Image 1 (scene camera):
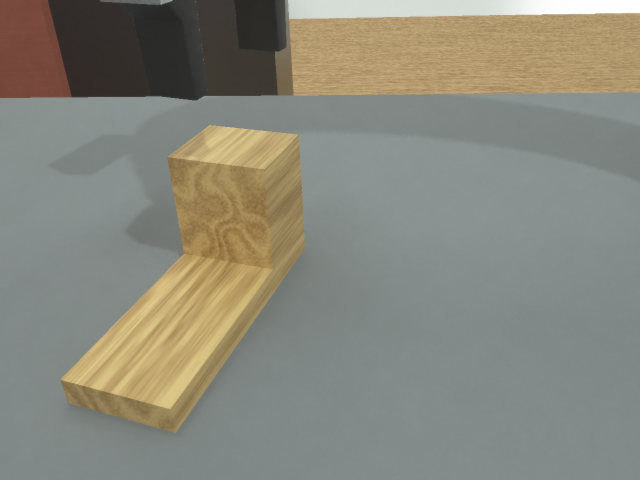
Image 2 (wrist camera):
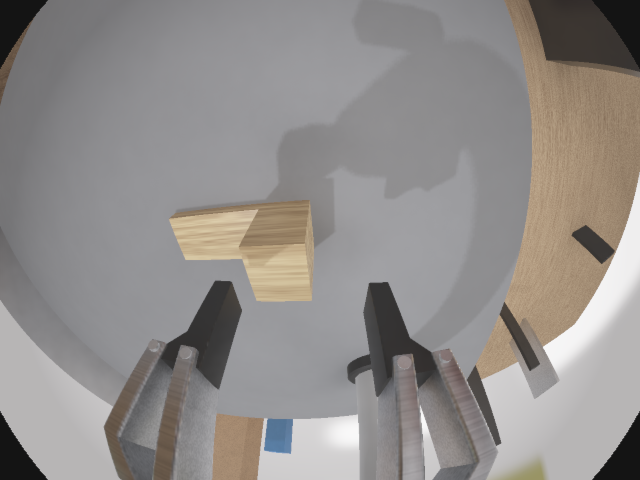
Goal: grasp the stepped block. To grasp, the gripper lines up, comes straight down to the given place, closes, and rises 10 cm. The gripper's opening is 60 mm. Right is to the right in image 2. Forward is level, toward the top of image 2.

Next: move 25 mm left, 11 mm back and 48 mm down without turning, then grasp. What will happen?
It's held firmly, and lifts cleanly.
